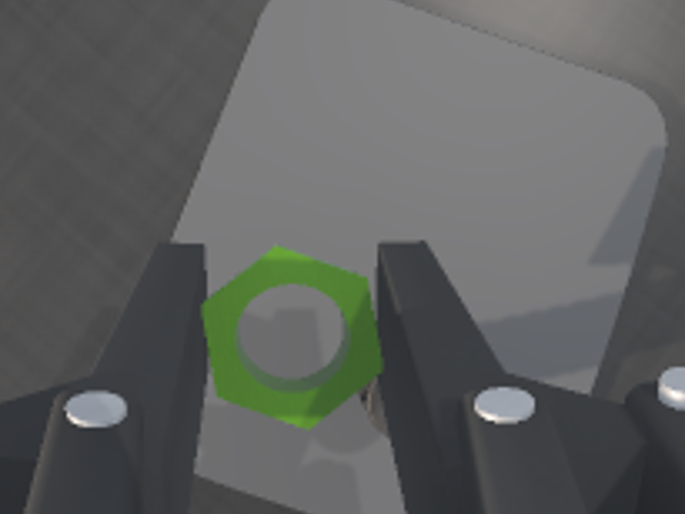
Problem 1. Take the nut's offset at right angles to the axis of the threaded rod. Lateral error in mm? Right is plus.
-16.1 mm
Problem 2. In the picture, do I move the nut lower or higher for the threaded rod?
Move it lower in the picture.
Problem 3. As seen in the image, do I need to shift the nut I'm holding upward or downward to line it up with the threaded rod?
downward
